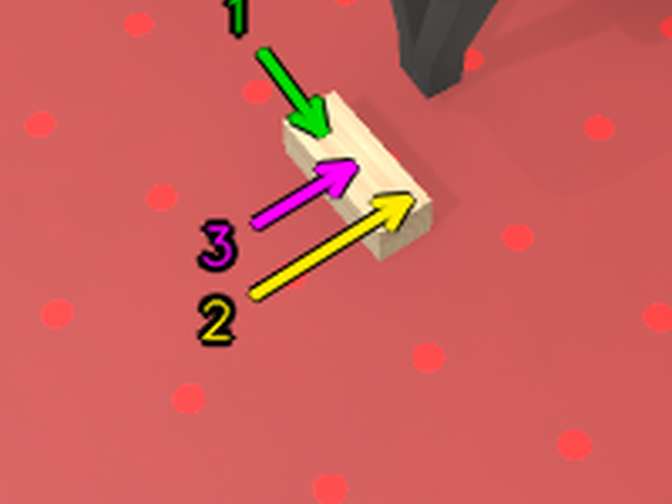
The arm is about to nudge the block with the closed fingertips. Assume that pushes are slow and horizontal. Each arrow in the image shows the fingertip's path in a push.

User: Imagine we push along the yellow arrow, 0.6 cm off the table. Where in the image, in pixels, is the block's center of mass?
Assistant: (356, 175)

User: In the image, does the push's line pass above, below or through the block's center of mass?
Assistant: Below it

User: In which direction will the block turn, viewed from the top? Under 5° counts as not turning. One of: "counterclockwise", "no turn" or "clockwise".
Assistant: counterclockwise
